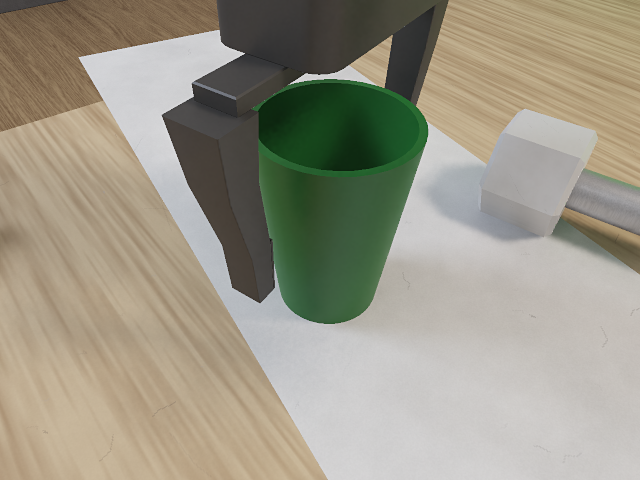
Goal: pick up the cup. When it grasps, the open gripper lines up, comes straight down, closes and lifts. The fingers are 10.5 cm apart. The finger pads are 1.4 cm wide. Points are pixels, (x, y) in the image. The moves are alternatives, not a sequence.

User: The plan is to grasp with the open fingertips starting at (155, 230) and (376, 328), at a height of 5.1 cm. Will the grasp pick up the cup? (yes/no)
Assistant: no

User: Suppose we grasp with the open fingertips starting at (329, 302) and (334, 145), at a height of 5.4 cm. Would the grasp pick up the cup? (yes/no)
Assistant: yes

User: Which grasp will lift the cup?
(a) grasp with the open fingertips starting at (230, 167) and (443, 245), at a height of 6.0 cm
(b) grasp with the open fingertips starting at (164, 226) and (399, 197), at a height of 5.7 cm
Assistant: (a)

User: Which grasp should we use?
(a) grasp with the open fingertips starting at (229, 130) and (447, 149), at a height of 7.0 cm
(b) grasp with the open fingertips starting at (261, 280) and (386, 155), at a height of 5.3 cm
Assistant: (b)

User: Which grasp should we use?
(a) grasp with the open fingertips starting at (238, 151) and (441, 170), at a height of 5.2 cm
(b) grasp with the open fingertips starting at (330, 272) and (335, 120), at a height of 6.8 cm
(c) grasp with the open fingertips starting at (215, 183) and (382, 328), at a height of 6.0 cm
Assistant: (b)
